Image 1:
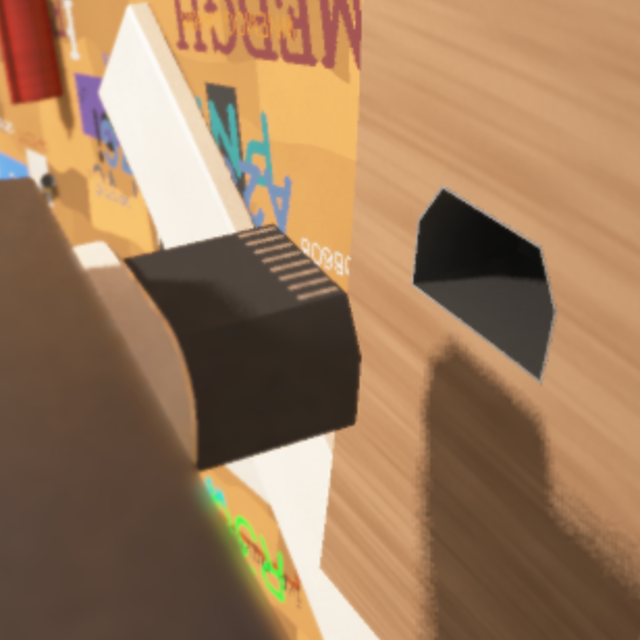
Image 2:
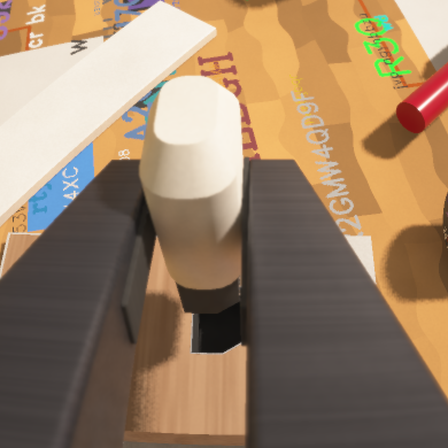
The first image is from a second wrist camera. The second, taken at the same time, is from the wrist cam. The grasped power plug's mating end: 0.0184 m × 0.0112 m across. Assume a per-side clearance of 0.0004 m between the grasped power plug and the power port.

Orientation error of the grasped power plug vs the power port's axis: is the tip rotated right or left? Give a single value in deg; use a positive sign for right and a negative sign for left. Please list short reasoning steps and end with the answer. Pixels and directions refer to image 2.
Tip at (213, 274)
30 mm back along its center line: (199, 186)
If it were straight, that would be at (203, 199)
The difference has a component of 2.4 px left
At about 6.01 px/mm, that's 2.4 / 6.01 = 0.4 mm
Its back end leans asin(0.4 / 30) = 1° that way, so its tip points right
So: 1

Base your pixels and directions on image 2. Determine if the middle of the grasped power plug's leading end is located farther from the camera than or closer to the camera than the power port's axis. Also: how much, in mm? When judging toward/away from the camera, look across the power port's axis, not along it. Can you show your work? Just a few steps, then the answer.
Image 2: tip at (213, 274), power port at (218, 314)
Image 1: tip at (308, 312), power port at (481, 274)
Let g be the gap along the axis, d the offset away from image 2's camera, and s the offset to the right in image 2
s ≈ 0.3 mm
In image 2 it looks 8.5 mm out along the axis: 0.35 g + 0.94 d = 8.5
In image 1 it looks 15.2 mm out along the axis: 0.78 g + 0.55 d - 0.3 s = 15.2
Solving: g = 17.9 mm, d = 2.4 mm
So: 2.4 mm farther

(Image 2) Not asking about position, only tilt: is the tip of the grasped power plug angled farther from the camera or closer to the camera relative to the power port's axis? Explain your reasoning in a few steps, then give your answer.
If it were straight, the grasped power plug would be seen about 24° from end-on
It's seen about 30° from end-on
Its back end leans 30 - 24 = 6° farther from the camera, so its tip points closer to the camera
So: closer

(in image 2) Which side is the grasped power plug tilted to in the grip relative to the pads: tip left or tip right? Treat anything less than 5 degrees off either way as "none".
none
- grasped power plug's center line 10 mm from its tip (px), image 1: (202, 340)
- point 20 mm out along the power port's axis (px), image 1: (303, 331)
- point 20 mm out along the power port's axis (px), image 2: (213, 281)
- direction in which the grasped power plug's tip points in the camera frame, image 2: [0.02, 0.63, 0.78]
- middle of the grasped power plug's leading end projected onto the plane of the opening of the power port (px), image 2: (218, 305)
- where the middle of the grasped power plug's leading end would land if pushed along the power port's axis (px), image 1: (464, 263)
